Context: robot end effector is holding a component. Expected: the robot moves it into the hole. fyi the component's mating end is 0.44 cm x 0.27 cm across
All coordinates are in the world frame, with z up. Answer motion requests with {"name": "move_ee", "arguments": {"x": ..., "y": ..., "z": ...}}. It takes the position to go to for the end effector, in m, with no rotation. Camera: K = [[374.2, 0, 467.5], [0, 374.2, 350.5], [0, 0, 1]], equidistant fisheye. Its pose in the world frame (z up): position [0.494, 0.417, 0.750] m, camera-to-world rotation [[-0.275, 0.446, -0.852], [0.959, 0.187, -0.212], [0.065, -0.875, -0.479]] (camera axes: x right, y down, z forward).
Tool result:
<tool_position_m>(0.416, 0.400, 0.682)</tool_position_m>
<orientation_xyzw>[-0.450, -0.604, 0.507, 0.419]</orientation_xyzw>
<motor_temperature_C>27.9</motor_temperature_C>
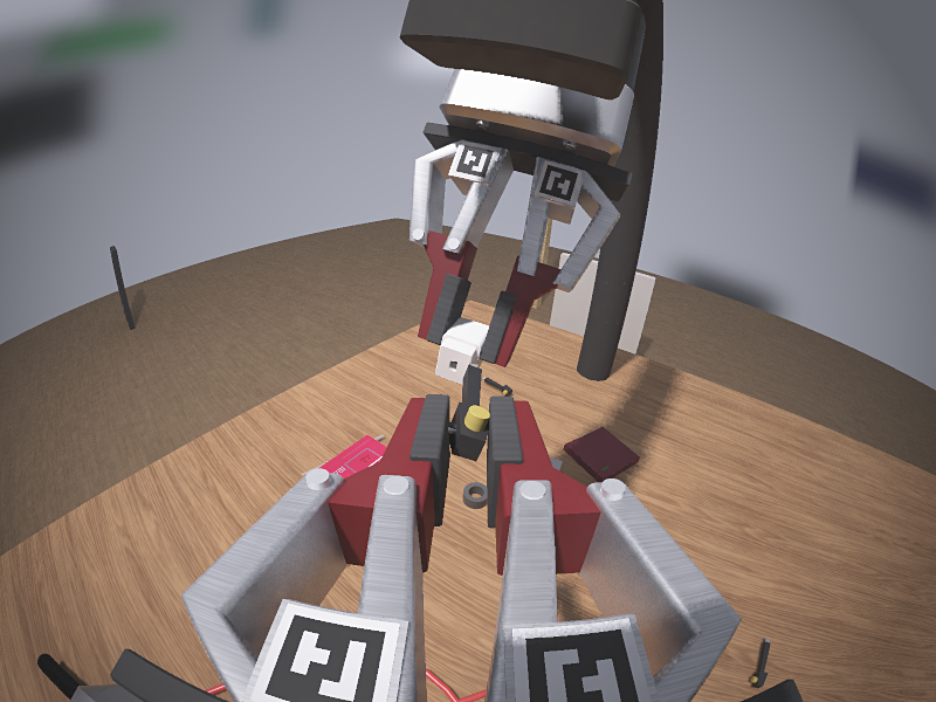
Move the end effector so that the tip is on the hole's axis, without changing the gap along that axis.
{"name": "move_ee", "arguments": {"x": 0.416, "y": 0.392, "z": 0.681}}
